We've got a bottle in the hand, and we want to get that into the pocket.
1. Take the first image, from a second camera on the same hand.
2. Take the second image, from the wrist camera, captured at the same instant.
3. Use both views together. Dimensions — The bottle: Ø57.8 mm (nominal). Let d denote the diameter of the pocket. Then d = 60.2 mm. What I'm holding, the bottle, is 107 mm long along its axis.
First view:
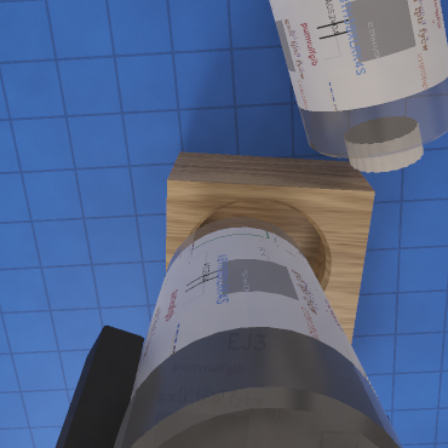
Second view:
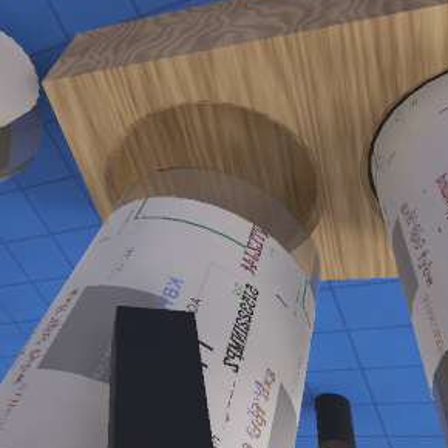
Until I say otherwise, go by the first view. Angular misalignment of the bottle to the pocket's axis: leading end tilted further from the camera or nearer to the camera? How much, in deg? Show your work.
Leading end at [238, 287]
50 mm back along its center line: [246, 374]
If it were straight, that would be at [237, 405]
The difference has a component of 27.0 px nearer to the camera
At about 2.93 px/mm, that's 27.0 / 2.93 = 9.2 mm
Its back end leans asin(9.2 / 50) = 11° that way, so its leading end points further from the camera
=> 11° further

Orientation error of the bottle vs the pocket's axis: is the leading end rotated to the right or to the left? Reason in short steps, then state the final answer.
Leading end at [238, 287]
50 mm back along its center line: [246, 374]
If it were straight, that would be at [237, 405]
The difference has a component of 9.9 px to the right
At about 3.66 px/mm, that's 9.9 / 3.66 = 2.7 mm
Its back end leans asin(2.7 / 50) = 3° that way, so its leading end points to the left
=> Left
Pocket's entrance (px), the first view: [256, 266]
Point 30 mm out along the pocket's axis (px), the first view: [259, 317]
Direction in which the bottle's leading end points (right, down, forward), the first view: [-0.05, -0.07, 1.00]
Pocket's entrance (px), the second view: [209, 193]
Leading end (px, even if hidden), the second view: [212, 245]
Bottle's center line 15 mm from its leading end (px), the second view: [196, 287]
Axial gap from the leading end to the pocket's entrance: 13.7 mm
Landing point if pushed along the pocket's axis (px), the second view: [216, 212]
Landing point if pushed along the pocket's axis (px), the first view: [238, 266]
